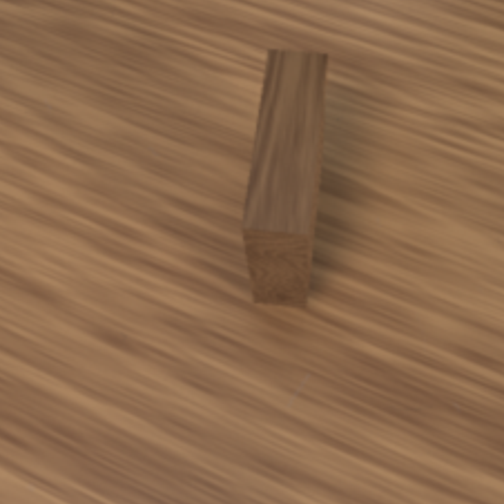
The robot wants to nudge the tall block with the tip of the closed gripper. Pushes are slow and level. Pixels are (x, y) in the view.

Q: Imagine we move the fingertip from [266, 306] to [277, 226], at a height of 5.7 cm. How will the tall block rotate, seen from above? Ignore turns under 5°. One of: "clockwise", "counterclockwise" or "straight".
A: straight
